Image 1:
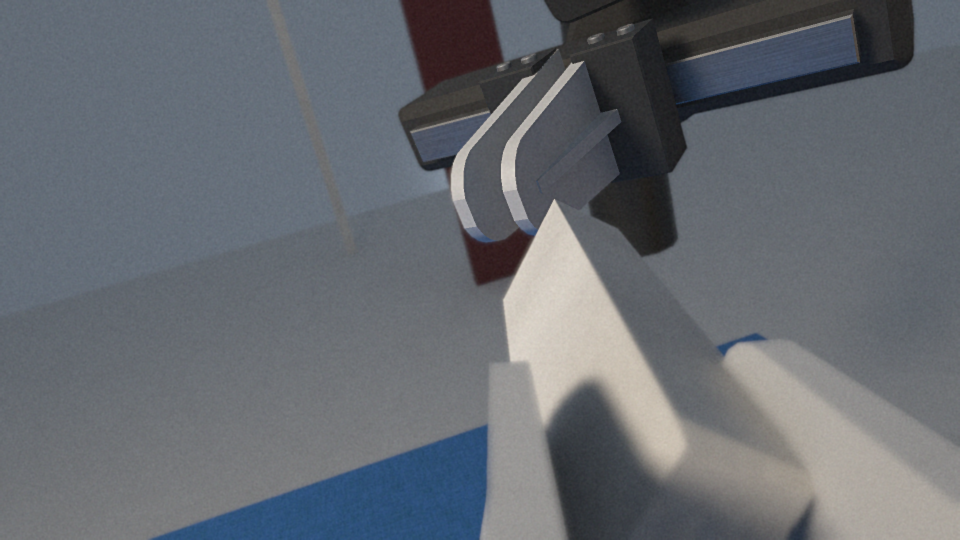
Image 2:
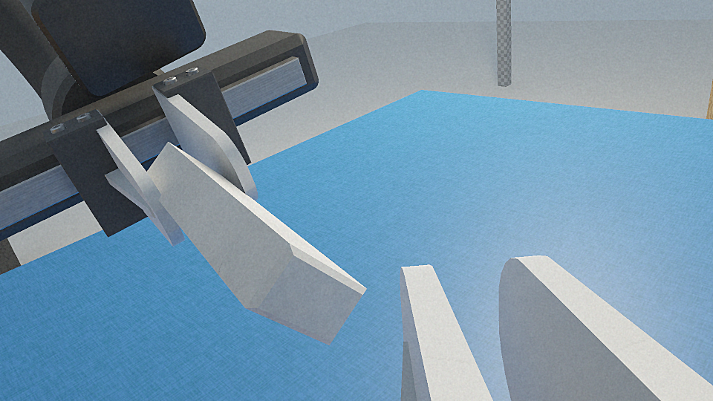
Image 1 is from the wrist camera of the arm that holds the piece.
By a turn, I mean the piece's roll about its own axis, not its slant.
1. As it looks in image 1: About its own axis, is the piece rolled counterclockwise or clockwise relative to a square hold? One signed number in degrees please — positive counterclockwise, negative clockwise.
-30.1
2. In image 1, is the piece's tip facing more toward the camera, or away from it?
away
